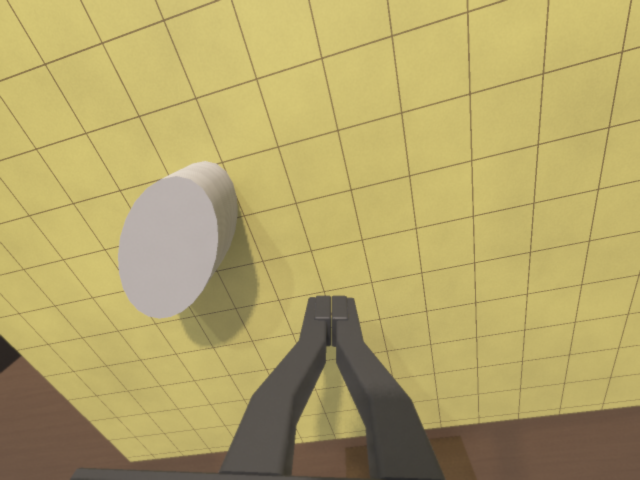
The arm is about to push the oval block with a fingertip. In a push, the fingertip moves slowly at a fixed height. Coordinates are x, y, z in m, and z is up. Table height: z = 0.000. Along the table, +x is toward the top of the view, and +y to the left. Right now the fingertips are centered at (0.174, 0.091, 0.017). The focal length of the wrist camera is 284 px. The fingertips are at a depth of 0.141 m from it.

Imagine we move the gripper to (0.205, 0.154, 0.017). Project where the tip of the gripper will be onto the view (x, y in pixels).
(195, 252)

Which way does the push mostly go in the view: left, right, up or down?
left

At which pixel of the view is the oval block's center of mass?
(181, 242)

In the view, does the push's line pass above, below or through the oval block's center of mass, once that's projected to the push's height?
Through it

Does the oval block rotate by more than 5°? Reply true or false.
false

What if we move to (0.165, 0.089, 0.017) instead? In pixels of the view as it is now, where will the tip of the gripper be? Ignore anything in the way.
(335, 323)
